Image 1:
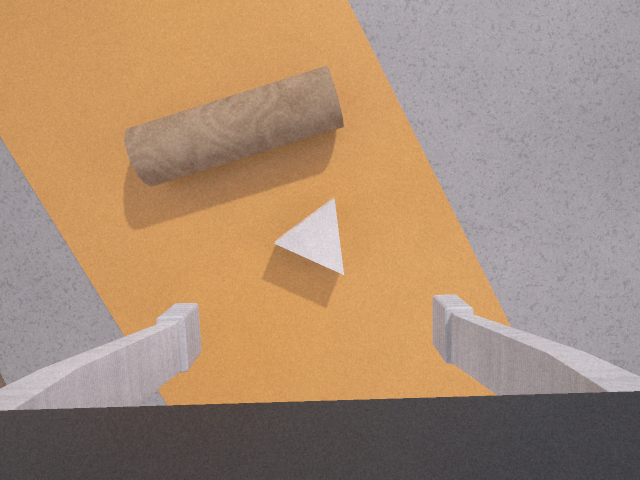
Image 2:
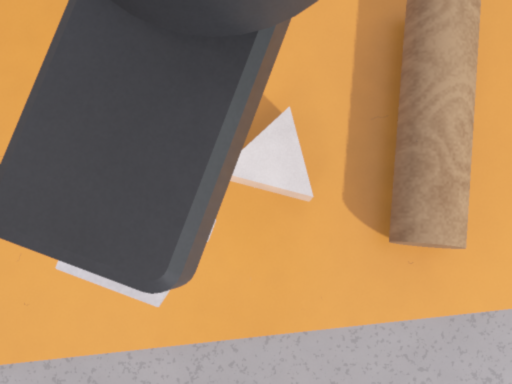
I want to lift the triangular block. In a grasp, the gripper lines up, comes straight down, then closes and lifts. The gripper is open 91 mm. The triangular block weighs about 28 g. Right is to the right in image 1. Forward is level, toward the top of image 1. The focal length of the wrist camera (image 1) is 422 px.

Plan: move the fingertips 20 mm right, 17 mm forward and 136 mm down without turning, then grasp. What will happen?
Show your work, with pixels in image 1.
Open fingertips: (282, 240) and (411, 236)
Their height above the table: 11 mm
Way in: a finger hits the triangular block at (279, 246).
Answer: A finger hits the triangular block on the way in.

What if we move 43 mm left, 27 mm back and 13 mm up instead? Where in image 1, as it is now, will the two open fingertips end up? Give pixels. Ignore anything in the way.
(78, 409) and (322, 401)

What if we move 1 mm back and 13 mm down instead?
(209, 321) and (424, 314)

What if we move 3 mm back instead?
(200, 335) and (431, 328)

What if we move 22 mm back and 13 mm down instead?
(211, 366) and (422, 359)

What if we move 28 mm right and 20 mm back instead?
(271, 376) and (499, 369)

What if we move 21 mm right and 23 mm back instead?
(254, 384) and (482, 377)

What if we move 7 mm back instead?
(200, 344) and (431, 336)

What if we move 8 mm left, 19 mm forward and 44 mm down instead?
(207, 260) and (392, 254)
